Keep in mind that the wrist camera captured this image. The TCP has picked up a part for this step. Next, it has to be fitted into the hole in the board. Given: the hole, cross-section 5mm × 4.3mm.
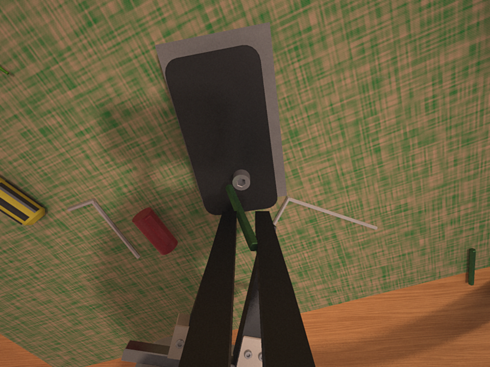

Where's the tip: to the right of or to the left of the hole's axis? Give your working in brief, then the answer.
Tip at (229, 187), hole at (241, 182)
Gap along the axis ≈ 0.6 mm
Pushed straight in, it lands at (229, 187)
Its miss has a component of 11.7 px left
Scale that way ≈ 1.88 px/mm
Offset = 11.7 / 1.88 = 6.2 mm
Answer: Left

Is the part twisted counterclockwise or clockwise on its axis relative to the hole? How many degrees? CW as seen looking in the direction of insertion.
Can't tell exactly from this view: probably between 13° clockwise and 19° counterclockwise. I'd look again from closer, or from another side.

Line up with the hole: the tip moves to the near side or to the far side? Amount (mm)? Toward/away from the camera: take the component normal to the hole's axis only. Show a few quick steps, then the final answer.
Tip at (229, 187), hole at (241, 182)
Gap along the axis ≈ 0.6 mm
Pushed straight in, it lands at (229, 187)
Its miss has a component of 5.2 px to the far side
Scale that way ≈ 1.64 px/mm
Offset = 5.2 / 1.64 = 3.2 mm
Answer: 3.2 mm to the near side

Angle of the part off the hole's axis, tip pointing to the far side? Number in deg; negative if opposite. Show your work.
Tip at (229, 187)
30 mm back along its center line: (242, 219)
If it were straight, that would be at (225, 223)
The difference has a component of 3.0 px to the near side
At about 1.88 px/mm, that's 3.0 / 1.88 = 1.6 mm
Its rear end leans asin(1.6 / 30) = 3° that way, so its tip points to the far side
Answer: 3
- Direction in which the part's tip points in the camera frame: [-0.25, -0.44, 0.86]
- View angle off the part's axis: 30°
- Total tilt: 15°
